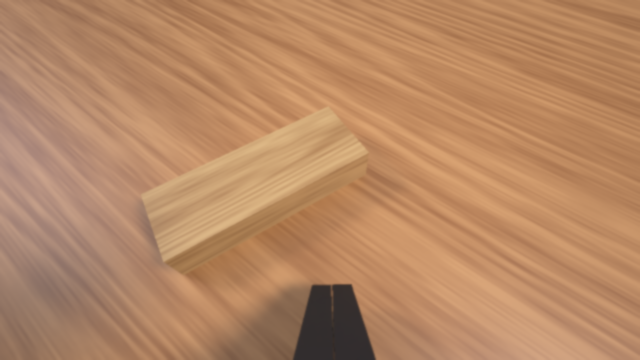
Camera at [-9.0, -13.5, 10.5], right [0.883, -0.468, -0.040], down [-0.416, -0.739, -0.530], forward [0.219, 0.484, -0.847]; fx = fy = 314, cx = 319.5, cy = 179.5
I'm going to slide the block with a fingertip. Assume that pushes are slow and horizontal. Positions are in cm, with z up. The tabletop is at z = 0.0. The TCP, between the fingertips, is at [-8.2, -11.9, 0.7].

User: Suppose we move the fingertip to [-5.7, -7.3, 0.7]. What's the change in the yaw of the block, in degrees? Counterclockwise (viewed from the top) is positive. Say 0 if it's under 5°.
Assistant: 21
